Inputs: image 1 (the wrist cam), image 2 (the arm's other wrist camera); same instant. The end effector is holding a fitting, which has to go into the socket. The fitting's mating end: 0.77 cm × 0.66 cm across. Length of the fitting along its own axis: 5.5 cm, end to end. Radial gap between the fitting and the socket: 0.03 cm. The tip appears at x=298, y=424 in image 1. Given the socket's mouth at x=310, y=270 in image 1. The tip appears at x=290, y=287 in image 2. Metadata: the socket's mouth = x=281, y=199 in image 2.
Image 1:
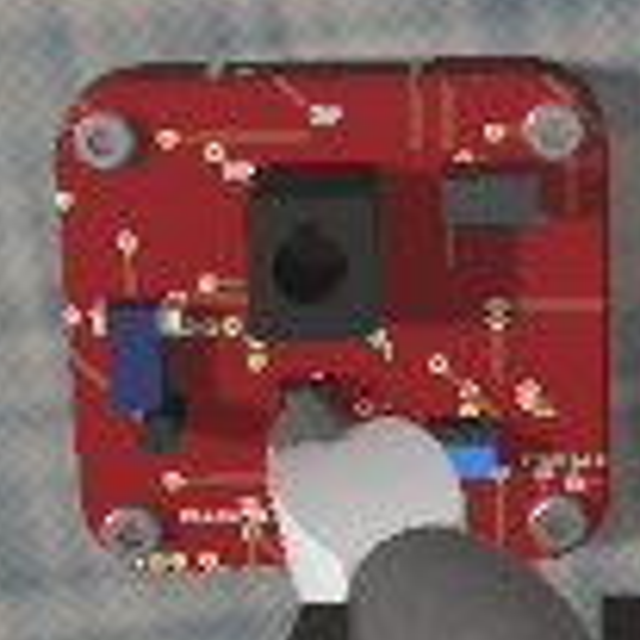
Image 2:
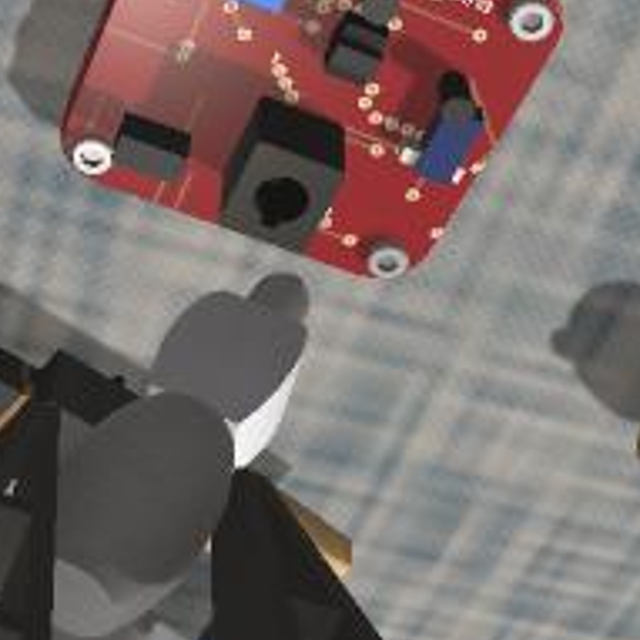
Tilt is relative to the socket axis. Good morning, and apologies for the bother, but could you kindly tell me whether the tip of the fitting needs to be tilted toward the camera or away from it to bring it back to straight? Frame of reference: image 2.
Toward
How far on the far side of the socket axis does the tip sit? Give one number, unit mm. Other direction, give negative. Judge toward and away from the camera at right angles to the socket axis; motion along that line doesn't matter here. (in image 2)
-4.9
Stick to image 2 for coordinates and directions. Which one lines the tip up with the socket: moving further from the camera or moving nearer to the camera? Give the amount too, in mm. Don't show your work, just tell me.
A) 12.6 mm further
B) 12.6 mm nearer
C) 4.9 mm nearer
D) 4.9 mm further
D
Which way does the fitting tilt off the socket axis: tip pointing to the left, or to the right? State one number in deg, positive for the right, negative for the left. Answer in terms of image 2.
19
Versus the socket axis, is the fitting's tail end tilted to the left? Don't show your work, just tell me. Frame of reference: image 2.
Yes
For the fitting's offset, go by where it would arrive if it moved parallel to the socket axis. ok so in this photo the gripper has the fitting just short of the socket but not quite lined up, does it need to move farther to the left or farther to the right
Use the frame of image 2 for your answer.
farther to the left
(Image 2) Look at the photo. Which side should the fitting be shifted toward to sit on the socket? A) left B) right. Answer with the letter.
A
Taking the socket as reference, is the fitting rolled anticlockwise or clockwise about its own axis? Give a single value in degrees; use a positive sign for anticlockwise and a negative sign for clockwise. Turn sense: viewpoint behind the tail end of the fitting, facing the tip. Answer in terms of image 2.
10
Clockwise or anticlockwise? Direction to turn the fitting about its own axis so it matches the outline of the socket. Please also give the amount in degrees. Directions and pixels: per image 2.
Clockwise, 10°
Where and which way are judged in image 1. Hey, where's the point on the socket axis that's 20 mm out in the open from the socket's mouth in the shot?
x=294, y=351
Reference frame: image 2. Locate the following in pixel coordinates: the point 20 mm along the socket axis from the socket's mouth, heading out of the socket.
x=276, y=299
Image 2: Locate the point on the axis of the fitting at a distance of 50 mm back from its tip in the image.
x=90, y=560
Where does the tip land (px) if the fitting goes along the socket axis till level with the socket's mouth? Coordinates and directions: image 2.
x=294, y=168
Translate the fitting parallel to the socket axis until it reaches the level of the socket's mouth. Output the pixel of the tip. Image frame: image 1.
x=316, y=320
